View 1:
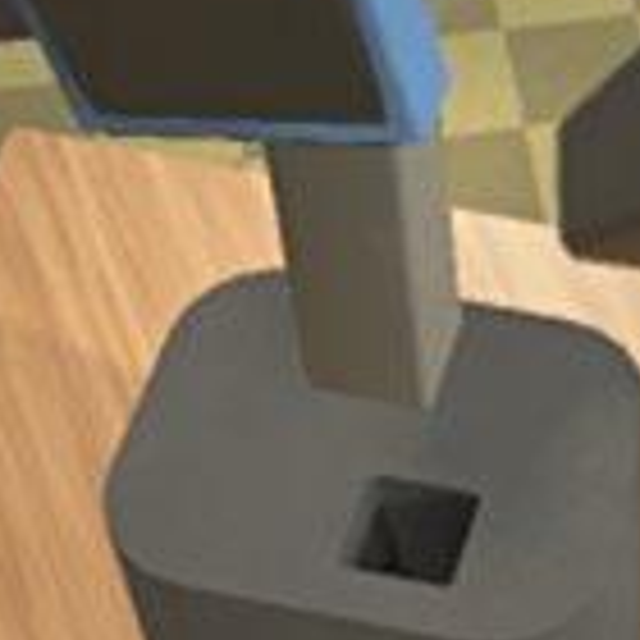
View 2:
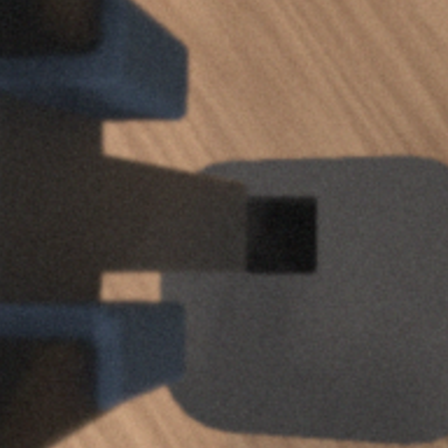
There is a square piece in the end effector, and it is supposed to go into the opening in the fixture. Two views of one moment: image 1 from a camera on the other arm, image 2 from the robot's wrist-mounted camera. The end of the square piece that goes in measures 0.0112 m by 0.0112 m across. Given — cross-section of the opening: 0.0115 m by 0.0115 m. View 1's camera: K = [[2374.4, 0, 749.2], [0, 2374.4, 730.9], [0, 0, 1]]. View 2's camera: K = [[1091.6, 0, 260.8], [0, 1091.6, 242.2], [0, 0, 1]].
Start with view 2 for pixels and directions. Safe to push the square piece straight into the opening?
Yes. It's lined up and straight, so guide it straight in.
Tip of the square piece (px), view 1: (385, 352)
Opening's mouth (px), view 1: (410, 529)
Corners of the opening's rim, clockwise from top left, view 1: (369, 472), (483, 494), (451, 589), (335, 566)
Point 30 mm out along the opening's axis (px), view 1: (381, 326)
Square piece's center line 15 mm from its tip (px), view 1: (368, 233)
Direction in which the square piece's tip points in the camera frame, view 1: [-0.04, 0.51, 0.86]
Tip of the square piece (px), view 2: (205, 227)
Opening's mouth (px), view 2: (280, 234)
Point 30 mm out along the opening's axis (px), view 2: (194, 227)
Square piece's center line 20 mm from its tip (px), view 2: (129, 220)
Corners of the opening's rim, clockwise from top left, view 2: (244, 196), (317, 195), (317, 274), (243, 273)
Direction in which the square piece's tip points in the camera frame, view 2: [0.36, 0.02, 0.93]
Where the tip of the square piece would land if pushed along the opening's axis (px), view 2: (280, 234)
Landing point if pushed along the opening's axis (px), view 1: (410, 530)
